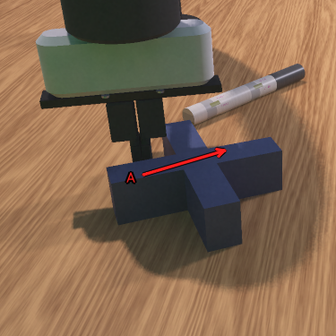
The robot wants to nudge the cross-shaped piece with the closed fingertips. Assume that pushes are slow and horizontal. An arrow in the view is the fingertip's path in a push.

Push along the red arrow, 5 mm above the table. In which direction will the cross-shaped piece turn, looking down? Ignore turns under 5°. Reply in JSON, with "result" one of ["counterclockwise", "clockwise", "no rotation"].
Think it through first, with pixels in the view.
The push goes from [143, 174] to [224, 150].
In the view, it goes mostly right.
The center of mass is at [197, 179]. Projected to the push's height, it's at [199, 192].
The push's line passes above the center of mass.
Pushing right, above the center of mass, turns it clockwise.
Answer: {"result": "clockwise"}
